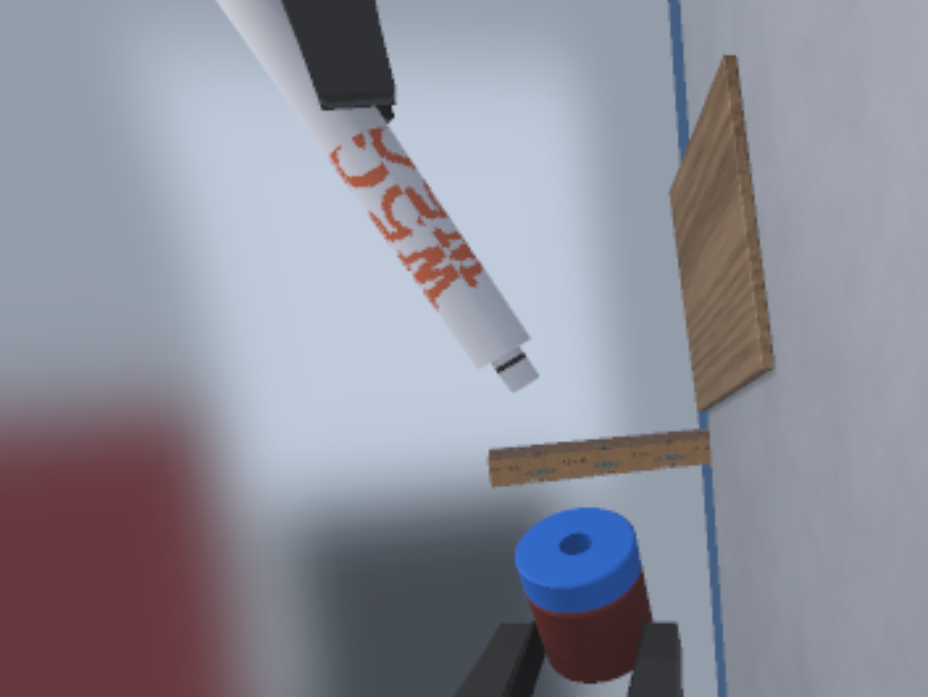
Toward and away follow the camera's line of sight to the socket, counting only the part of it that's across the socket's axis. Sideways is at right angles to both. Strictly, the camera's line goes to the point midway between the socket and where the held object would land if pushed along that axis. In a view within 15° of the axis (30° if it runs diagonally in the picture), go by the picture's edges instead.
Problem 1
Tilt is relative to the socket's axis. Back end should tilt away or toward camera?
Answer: toward
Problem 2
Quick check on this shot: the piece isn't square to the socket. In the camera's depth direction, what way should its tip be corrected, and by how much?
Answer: Away from the camera, 26°
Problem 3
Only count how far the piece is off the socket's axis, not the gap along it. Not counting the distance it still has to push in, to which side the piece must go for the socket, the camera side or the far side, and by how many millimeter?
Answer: To the camera side, 4.3 mm.
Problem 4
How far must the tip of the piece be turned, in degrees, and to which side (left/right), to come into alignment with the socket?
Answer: 20 degrees, left
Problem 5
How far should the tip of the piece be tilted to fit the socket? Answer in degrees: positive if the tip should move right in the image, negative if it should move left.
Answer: -20°
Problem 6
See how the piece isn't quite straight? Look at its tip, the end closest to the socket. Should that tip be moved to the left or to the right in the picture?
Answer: Left
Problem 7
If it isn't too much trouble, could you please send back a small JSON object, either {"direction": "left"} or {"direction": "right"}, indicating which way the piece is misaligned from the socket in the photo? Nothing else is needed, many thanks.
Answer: {"direction": "left"}
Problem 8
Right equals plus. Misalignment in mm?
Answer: -0.9 mm
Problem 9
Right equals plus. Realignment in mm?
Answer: 0.9 mm
